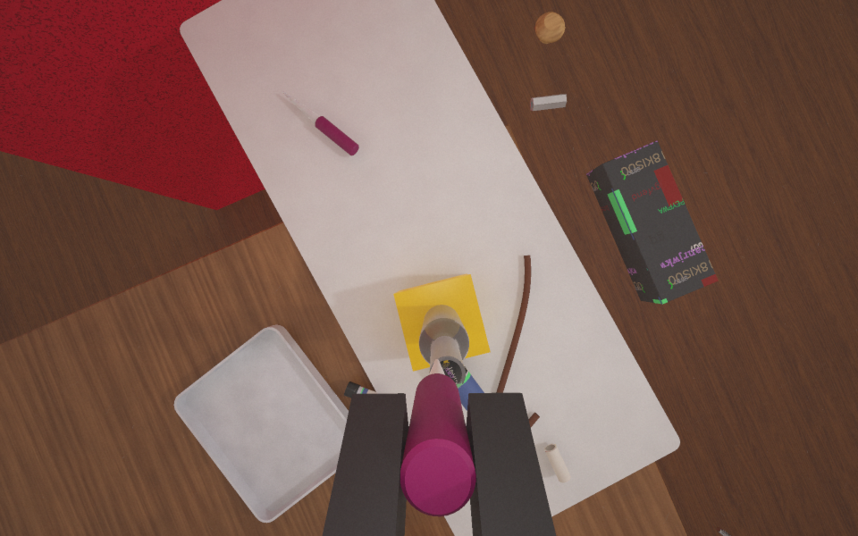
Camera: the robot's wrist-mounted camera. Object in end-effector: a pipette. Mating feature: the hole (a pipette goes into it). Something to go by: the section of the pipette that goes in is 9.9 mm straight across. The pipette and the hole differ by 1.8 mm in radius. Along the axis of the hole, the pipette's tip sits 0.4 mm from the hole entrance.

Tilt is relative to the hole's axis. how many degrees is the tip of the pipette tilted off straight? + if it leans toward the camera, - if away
-2.3°
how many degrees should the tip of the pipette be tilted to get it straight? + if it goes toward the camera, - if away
+2.3°
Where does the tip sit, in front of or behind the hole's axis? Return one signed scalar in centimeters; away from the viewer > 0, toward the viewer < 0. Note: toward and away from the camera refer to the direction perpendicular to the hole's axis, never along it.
-0.7
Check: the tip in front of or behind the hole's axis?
In front
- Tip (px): (436, 361)
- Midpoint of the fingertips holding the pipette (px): (437, 415)
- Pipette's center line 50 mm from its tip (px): (437, 394)
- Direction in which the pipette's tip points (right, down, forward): [0.02, 0.05, 1.00]
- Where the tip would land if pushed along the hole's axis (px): (436, 360)
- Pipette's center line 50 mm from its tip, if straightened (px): (437, 400)
